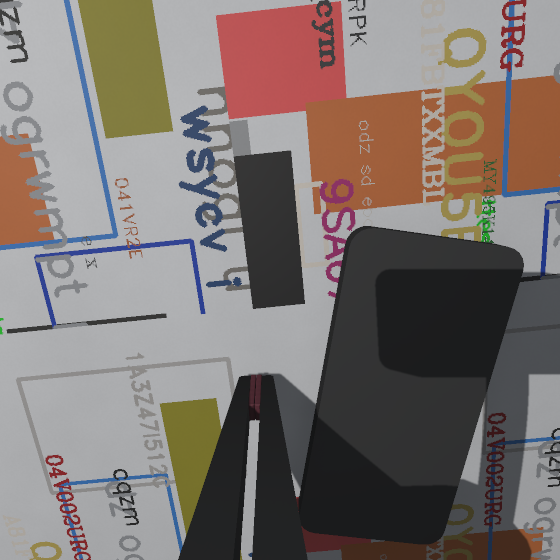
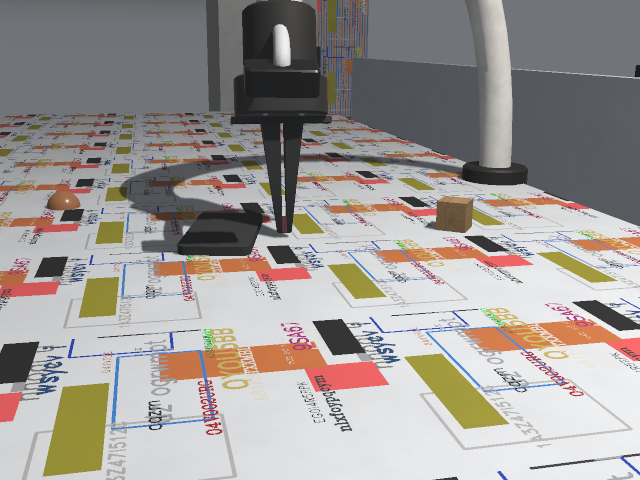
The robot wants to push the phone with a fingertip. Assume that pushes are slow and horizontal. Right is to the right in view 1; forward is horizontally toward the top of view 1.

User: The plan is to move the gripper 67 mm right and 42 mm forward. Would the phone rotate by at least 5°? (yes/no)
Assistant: yes

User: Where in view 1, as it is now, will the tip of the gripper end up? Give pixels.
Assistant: [428, 281]

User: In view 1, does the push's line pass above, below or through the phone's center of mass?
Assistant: Above it
